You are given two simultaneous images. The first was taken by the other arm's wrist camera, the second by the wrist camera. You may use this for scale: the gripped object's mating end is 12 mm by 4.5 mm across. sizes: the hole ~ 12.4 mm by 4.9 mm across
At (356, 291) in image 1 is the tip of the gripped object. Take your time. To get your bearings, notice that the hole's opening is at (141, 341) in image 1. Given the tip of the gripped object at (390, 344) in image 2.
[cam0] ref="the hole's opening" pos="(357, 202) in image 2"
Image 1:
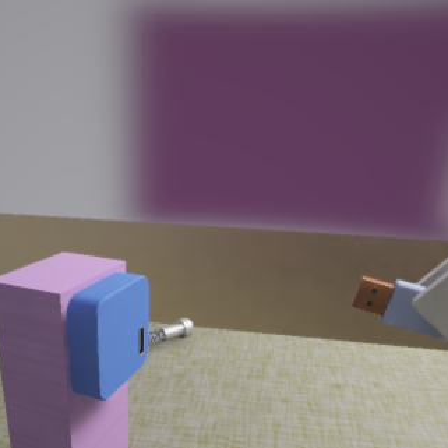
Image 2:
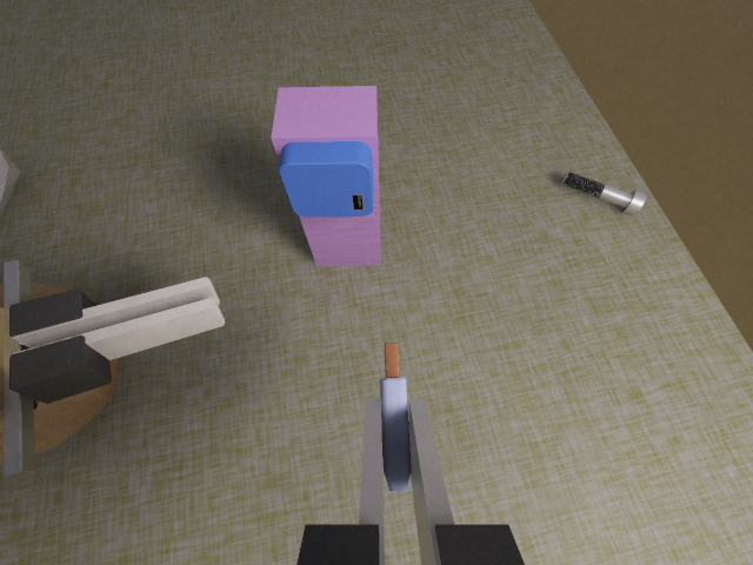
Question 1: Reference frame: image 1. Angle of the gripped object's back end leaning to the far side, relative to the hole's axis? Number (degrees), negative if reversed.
6
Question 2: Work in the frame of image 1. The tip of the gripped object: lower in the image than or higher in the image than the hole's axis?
higher
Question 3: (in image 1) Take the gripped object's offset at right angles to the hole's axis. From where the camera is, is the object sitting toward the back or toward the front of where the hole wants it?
back
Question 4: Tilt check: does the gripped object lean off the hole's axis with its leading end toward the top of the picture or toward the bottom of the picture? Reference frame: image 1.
up
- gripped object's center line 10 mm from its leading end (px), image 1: (383, 299)
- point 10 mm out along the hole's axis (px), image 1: (161, 345)
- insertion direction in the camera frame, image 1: [-0.92, -0.17, 0.35]
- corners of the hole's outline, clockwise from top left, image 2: (352, 195), (361, 195), (363, 209), (354, 209)
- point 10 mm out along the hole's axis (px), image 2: (357, 218)
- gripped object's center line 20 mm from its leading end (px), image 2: (393, 401)
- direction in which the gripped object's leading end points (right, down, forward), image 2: [-0.04, -0.97, 0.26]
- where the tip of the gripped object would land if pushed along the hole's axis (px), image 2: (388, 158)
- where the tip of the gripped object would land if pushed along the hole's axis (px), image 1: (156, 262)
